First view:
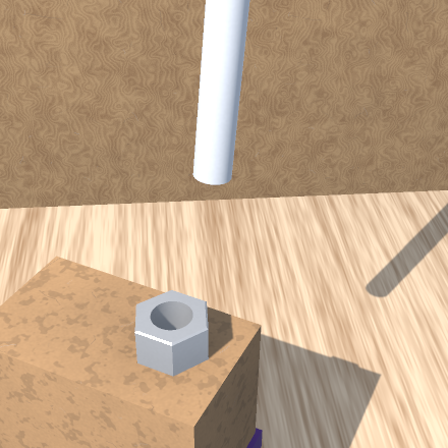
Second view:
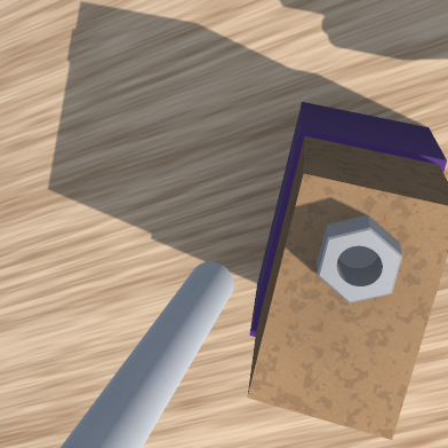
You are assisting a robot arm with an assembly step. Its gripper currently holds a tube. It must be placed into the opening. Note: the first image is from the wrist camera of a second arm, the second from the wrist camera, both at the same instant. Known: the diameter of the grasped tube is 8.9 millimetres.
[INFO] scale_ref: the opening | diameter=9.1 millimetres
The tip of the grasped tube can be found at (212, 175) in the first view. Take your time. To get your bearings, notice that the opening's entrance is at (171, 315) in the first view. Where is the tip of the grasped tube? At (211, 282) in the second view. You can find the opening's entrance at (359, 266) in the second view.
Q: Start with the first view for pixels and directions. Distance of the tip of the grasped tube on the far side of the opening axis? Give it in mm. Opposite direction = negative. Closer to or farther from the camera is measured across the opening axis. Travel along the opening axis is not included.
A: 27.5
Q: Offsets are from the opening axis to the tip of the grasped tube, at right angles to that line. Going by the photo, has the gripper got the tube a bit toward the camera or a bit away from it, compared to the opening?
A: A bit away from the camera, 27.5 mm.
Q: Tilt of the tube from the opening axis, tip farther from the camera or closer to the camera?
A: Closer
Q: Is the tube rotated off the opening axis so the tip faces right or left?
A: Left
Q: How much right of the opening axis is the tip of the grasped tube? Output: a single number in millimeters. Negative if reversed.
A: 9.5
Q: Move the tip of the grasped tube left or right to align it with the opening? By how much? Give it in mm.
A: Left, 9.5 mm
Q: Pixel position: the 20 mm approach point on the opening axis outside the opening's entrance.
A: (168, 241)
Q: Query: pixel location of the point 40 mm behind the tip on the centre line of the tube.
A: (227, 2)
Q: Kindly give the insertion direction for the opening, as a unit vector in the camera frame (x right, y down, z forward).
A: [-0.08, 0.80, 0.60]
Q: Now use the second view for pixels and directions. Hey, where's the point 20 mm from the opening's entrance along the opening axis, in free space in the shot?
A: (364, 301)
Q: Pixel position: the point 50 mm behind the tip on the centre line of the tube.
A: (150, 375)
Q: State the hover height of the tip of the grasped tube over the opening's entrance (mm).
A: 18.2 mm
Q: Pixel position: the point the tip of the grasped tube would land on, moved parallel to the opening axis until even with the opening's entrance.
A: (219, 253)
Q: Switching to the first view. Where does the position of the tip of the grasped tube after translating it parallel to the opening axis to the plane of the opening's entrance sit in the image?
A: (212, 238)
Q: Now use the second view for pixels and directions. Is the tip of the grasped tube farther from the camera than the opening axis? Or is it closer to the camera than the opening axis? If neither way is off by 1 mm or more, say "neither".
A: neither
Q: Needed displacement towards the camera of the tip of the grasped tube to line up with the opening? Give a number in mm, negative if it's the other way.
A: 0.4
